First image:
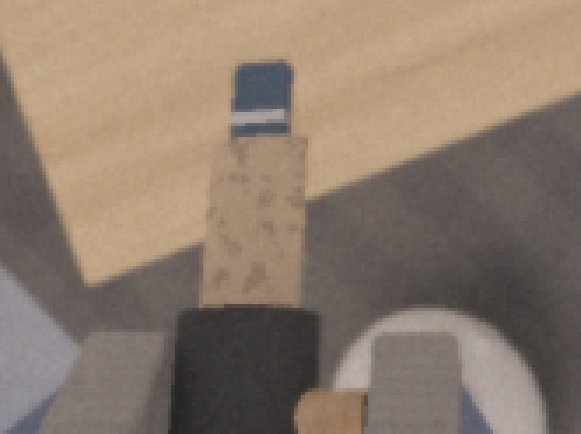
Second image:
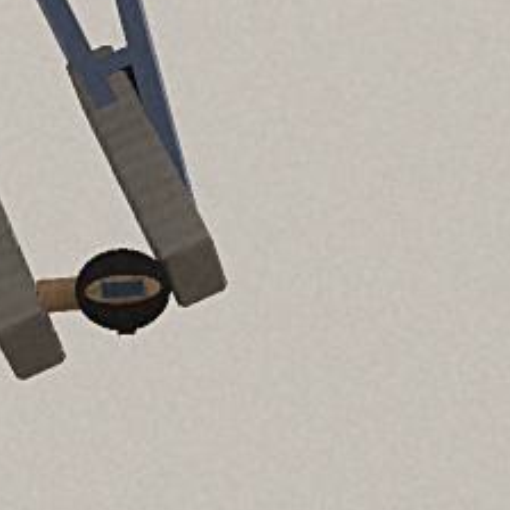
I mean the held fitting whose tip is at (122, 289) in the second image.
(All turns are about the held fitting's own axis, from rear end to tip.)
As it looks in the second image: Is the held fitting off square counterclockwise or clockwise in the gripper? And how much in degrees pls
clockwise, 19.0°
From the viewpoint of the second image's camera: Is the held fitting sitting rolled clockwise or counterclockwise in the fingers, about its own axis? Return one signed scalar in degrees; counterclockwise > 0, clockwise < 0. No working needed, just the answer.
-19.0
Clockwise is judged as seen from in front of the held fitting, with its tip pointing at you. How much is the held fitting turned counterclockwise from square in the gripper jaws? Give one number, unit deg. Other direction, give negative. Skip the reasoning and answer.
-19.0
